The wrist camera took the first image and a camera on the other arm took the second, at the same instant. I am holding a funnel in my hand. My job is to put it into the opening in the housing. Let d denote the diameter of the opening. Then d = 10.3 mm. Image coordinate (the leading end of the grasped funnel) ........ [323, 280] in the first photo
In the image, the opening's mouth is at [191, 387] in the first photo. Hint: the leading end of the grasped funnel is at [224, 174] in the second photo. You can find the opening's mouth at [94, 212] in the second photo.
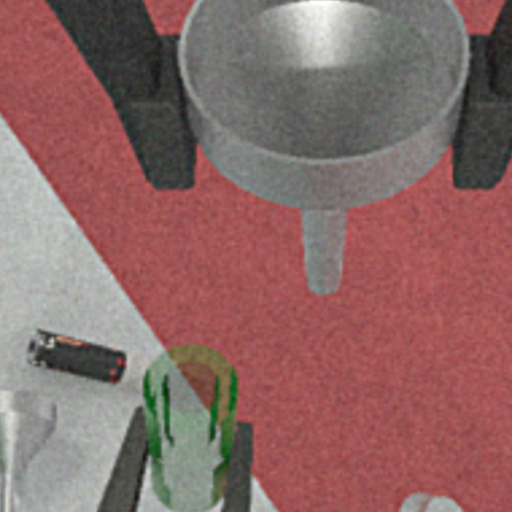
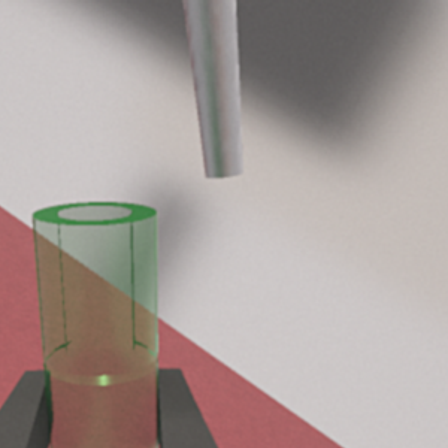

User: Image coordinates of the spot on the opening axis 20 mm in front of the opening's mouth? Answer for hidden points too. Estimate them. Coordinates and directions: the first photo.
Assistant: [191, 336]
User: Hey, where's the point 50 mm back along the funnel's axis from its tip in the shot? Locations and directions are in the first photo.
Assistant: [324, 105]
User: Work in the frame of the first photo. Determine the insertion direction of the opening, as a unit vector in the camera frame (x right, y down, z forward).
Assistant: [-0.12, 0.43, 0.89]
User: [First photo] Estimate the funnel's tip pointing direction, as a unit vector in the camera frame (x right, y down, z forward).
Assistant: [0.00, 0.44, 0.90]
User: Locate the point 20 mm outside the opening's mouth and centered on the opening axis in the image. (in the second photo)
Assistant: [88, 53]
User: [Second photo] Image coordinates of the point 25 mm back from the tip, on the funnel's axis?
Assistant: [210, 11]
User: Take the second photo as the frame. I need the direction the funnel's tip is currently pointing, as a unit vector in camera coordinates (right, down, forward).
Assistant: [0.13, 0.90, 0.41]
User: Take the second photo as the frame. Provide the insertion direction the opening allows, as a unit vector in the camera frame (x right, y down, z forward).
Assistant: [0.01, 0.91, 0.41]
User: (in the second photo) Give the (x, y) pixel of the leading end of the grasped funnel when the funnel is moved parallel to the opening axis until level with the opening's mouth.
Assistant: [224, 181]
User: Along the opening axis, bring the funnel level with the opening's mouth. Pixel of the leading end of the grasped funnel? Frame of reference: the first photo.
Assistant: [323, 283]
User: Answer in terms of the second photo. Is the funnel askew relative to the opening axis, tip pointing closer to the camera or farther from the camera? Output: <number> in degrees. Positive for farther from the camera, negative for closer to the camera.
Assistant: +1
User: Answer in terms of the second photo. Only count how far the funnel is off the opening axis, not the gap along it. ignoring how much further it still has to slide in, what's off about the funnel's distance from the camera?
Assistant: it's too far
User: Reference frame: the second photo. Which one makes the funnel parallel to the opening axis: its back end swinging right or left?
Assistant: Right
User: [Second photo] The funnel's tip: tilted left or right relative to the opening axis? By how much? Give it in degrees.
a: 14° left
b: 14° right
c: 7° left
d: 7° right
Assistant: d
